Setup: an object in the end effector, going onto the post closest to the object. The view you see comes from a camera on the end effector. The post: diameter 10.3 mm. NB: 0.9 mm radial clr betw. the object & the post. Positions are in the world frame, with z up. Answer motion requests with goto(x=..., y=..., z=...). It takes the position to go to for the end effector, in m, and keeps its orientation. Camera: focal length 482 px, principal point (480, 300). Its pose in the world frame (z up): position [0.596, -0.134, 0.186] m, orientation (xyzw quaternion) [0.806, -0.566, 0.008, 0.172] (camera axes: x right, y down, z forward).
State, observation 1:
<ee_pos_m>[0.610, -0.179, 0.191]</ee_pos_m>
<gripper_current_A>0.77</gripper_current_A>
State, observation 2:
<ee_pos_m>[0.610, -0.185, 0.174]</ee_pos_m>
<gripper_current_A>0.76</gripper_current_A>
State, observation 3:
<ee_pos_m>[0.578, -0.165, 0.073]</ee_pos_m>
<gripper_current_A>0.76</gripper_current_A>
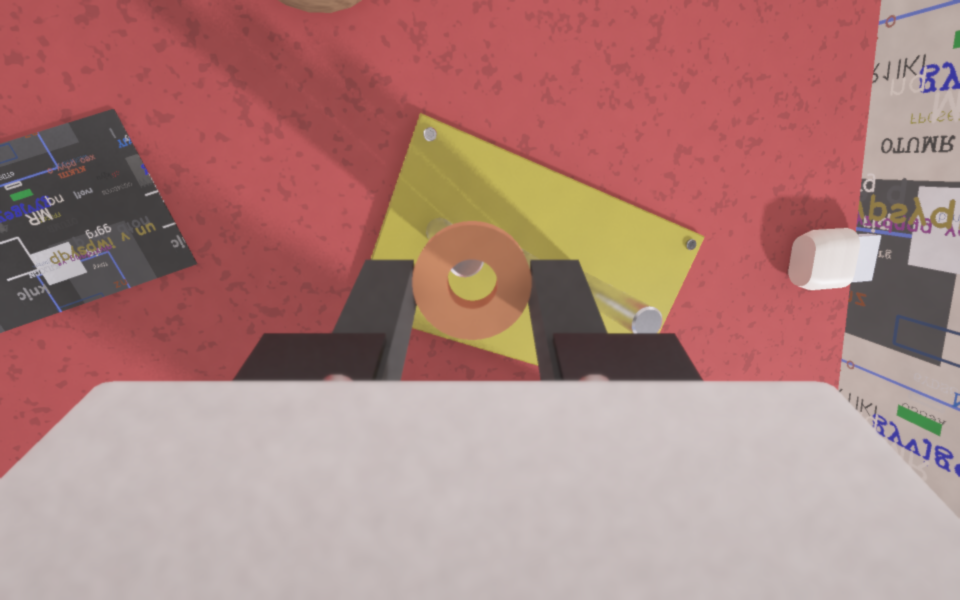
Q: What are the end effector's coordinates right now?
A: [0.578, -0.165, 0.073]
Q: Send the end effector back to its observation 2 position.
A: goto(x=0.610, y=-0.185, z=0.174)
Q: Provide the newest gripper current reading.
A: 0.76 A
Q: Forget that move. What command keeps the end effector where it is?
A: goto(x=0.578, y=-0.165, z=0.073)
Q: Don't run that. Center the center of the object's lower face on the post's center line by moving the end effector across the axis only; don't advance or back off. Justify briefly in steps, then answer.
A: Now at [0.578, -0.165, 0.073]
Move by [0.002, 0.000, 0.000]
x: 0.578 + 0.002 = 0.580
y: -0.165 + 0.000 = -0.165
z: 0.073 + 0.000 = 0.073
Answer: goto(x=0.580, y=-0.165, z=0.073)
